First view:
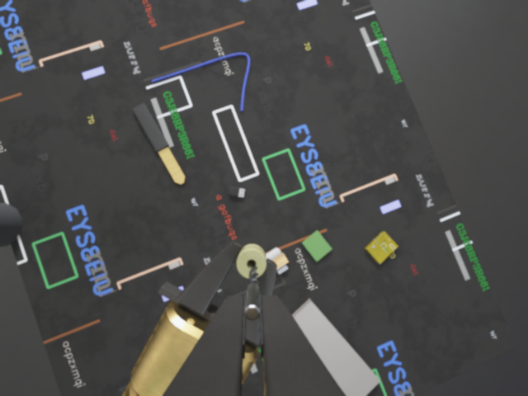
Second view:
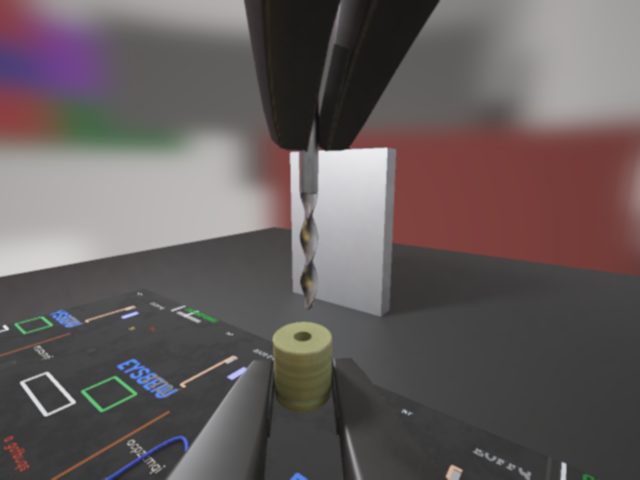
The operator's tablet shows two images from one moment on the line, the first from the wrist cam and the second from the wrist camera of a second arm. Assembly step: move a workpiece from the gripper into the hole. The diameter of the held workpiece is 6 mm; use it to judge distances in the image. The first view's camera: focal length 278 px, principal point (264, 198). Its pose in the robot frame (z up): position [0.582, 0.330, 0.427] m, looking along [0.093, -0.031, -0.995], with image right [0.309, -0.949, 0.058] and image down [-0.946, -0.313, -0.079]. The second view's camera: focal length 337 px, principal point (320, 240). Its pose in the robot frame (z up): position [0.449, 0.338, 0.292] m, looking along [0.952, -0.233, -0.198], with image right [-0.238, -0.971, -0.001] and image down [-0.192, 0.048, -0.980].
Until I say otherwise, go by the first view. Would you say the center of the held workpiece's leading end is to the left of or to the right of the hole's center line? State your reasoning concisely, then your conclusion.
Leading end at (254, 270), hole at (251, 264)
Gap along the axis ≈ 11.6 mm
Pushed straight in, it lands at (254, 265)
Its miss has a component of 2.7 px to the right
Scale that way ≈ 1.48 px/mm
Offset = 2.7 / 1.48 = 1.8 mm
Answer: right
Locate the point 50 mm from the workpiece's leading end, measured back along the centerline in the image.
(252, 297)
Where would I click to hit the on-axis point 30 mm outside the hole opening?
(250, 275)
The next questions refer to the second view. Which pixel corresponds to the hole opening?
(302, 336)
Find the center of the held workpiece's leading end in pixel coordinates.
(309, 305)
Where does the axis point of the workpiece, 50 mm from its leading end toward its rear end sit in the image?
(308, 150)
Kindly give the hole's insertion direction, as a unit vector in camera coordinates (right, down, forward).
[-0.01, 0.96, 0.27]
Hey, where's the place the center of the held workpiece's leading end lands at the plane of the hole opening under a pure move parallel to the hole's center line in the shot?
(309, 336)
